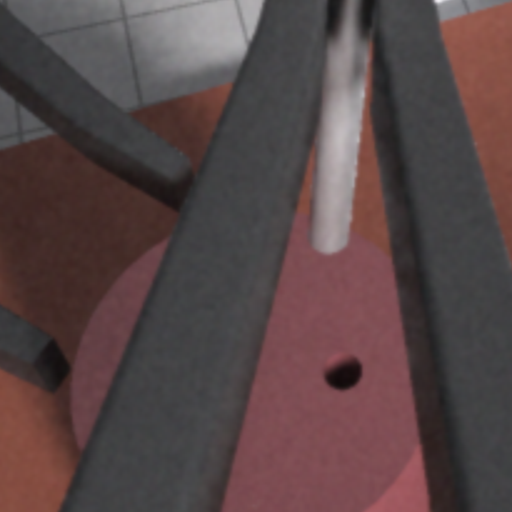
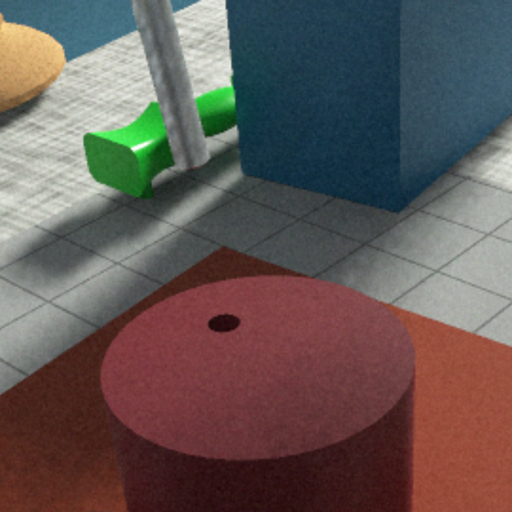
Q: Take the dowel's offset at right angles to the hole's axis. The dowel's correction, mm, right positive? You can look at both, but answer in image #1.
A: 1.3 mm

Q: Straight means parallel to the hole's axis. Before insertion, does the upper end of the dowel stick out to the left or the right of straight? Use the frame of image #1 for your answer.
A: right

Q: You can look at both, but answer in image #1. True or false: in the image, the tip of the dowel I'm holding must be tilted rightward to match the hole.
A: True

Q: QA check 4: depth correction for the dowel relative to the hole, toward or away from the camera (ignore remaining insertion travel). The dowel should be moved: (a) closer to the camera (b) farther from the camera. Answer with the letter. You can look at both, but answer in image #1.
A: a

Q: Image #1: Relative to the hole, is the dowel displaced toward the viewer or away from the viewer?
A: Away from the viewer

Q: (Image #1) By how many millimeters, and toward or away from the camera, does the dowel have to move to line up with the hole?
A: 2.7 mm toward the camera.

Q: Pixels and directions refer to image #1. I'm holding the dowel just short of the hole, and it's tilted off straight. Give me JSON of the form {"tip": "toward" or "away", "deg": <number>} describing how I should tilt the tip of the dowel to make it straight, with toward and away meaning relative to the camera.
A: {"tip": "away", "deg": 6}
